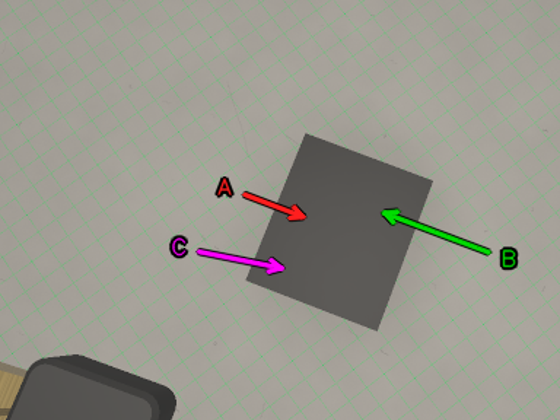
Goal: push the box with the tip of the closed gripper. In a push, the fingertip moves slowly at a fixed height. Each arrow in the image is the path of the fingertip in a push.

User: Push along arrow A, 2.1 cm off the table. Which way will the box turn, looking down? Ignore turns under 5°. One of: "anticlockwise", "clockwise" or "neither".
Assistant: neither
